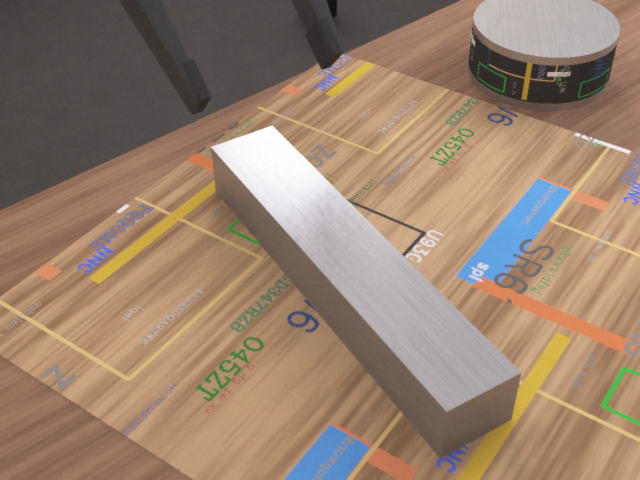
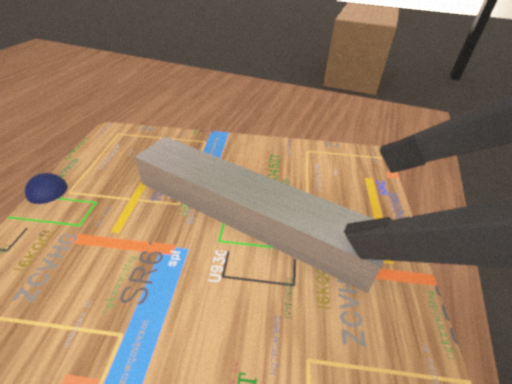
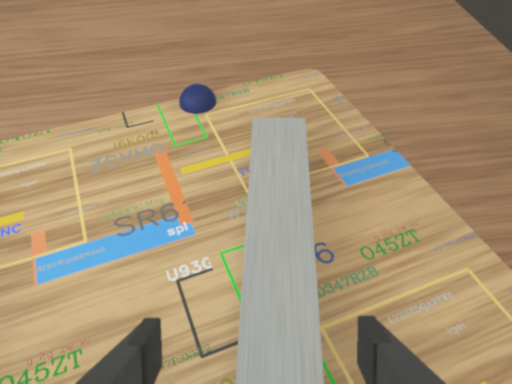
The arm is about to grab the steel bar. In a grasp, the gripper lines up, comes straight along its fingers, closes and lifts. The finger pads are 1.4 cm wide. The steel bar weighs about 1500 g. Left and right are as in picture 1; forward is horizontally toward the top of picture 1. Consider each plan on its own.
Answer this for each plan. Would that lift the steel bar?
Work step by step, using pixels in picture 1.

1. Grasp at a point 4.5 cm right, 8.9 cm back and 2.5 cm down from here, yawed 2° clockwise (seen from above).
Open fingertips: (303, 277) and (435, 222)
Their height above the table: 4.2 cm
Way in: clear.
Between the pads: nothing. They close 1.1 cm to the side of it.
Answer: No.

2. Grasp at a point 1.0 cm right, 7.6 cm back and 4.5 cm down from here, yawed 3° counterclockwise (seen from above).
Open fingertips: (226, 293) and (348, 233)
Their height above the table: 2.2 cm
Way in: a finger hits the steel bar at (323, 199).
Answer: No.
